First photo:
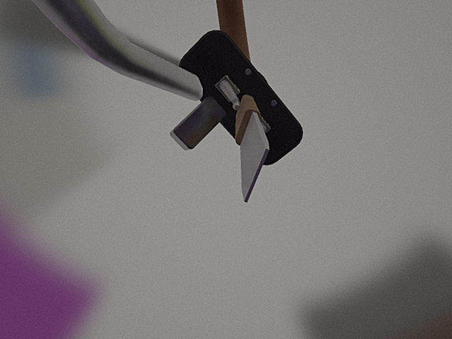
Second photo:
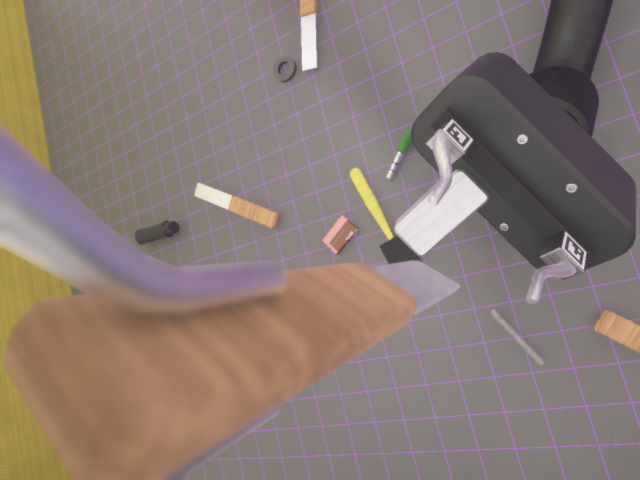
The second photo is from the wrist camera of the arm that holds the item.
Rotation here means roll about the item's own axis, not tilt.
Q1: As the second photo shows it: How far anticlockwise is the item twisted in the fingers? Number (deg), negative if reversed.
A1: -29
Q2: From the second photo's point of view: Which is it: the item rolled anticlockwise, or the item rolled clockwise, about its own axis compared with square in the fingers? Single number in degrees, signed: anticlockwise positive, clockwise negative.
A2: -29
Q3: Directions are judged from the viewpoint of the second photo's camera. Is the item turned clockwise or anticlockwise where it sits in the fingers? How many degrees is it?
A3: Clockwise, 29°
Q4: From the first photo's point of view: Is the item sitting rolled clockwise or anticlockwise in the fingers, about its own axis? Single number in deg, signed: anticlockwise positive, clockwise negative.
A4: 29
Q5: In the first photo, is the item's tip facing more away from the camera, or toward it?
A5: Toward
